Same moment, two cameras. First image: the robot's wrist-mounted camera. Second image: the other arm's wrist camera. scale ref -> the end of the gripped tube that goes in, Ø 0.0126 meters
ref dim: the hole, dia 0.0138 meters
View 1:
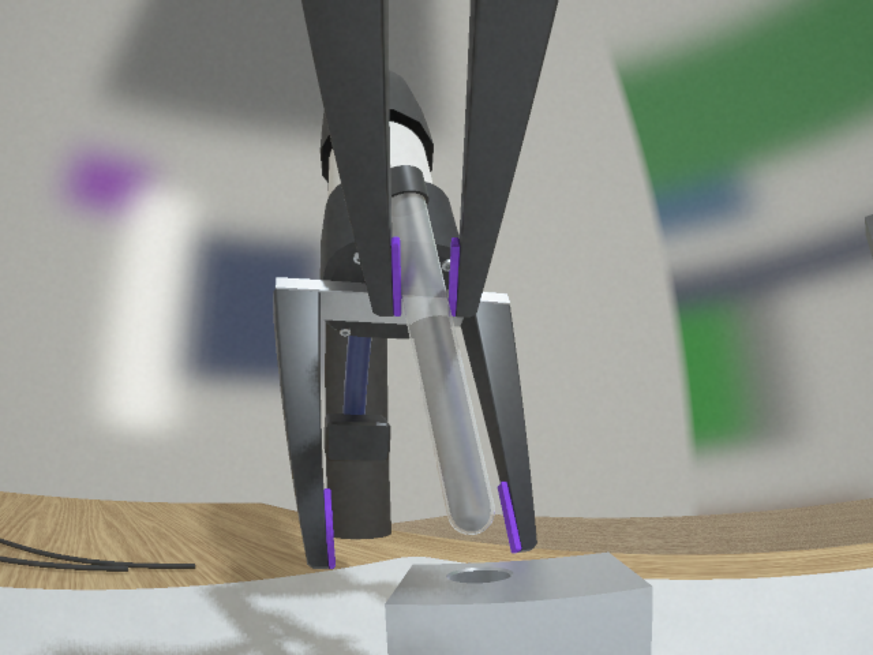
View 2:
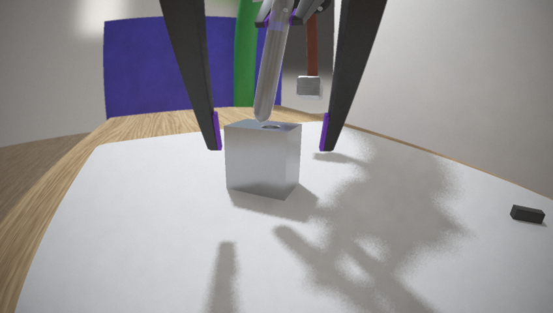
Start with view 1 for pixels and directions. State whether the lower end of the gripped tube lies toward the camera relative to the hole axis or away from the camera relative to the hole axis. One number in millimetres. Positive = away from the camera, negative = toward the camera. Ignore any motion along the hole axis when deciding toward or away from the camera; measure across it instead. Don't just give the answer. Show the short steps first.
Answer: View 1: tip at [475, 533], hole at [479, 574]
View 2: tip at [260, 122], hole at [270, 126]
Let g be the gap along the axis, d the offset away from view 1's camera, and s the offset to the right in view 1
s ≈ -0.6 mm
In view 1 it looks 11.1 mm out along the axis: 0.97 g + 0.24 d = 11.1
In view 2 it looks 2.8 mm out along the axis: 0.98 g - 0.18 d + 0.07 s = 2.8
Solving: g = 6.5 mm, d = 19.8 mm
Answer: 19.8
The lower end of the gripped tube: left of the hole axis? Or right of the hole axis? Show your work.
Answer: Tip at [475, 533], hole at [479, 574]
Gap along the axis ≈ 6.5 mm
Pushed straight in, it lands at [476, 557]
Its miss has a component of 2.7 px left
Scale that way ≈ 4.13 px/mm
Offset = 2.7 / 4.13 = 0.7 mm
Answer: left
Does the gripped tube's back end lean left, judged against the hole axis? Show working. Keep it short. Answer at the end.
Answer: Tip at [475, 533]
50 mm back along its center line: [436, 351]
If it were straight, that would be at [467, 347]
The difference has a component of 31.1 px left
At about 3.68 px/mm, that's 31.1 / 3.68 = 8.5 mm
Its back end leans asin(8.5 / 50) = 10° that way, so its tip points right
Answer: yes
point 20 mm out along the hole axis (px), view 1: [476, 488]
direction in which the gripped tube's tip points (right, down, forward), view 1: [0.21, 0.94, -0.26]
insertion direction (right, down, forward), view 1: [0.04, 0.97, -0.26]
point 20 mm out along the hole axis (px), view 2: [271, 99]
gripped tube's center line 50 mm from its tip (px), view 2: [274, 44]
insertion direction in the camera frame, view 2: [-0.02, 0.95, 0.31]
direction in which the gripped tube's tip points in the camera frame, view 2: [-0.18, 0.91, 0.36]
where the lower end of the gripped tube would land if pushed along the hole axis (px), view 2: [260, 132]
